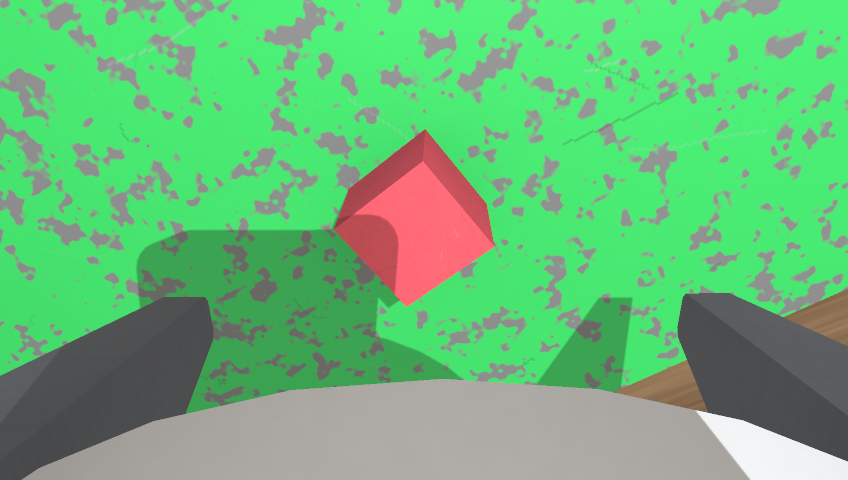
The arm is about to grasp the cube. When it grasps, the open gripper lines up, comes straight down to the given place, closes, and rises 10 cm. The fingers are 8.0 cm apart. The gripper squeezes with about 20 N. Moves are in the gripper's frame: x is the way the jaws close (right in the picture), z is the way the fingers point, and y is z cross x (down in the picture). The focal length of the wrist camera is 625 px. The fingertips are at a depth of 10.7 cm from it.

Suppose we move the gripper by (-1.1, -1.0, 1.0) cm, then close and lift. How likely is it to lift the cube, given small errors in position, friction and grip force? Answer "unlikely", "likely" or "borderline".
borderline
